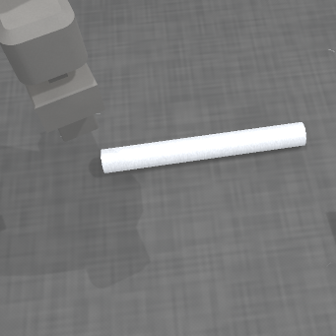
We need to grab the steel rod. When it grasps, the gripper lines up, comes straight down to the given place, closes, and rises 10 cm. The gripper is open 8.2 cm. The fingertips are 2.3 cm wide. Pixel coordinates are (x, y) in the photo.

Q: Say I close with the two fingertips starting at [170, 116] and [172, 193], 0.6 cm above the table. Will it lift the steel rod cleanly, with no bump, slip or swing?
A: Yes
